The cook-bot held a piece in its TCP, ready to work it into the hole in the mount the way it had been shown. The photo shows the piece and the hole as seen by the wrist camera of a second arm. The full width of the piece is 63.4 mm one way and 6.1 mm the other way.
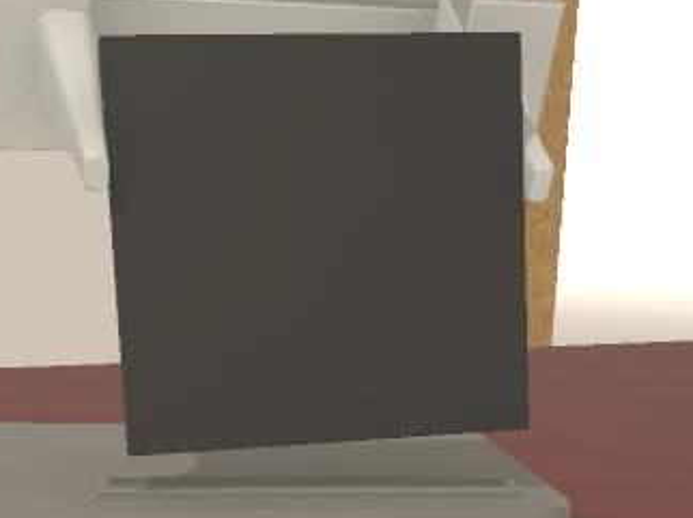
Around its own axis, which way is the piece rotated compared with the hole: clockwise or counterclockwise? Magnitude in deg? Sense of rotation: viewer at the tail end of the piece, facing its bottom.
counterclockwise, 5 deg

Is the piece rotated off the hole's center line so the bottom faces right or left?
right

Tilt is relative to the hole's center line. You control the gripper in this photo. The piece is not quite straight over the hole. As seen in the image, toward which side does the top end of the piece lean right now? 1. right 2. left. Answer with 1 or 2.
2

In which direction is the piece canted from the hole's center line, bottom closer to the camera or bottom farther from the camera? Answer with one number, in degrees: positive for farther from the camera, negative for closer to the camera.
-6

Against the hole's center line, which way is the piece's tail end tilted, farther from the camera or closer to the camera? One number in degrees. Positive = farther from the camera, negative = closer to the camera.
6

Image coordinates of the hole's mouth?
[310, 482]

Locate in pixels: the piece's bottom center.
[331, 441]

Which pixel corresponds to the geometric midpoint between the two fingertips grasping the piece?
[327, 180]

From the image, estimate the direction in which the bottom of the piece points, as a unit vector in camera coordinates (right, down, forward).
[0.05, 0.99, 0.16]

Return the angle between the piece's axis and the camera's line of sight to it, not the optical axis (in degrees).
85 deg

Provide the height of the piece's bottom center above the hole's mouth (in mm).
7 mm

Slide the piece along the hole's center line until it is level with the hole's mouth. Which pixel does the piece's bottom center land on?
[329, 484]
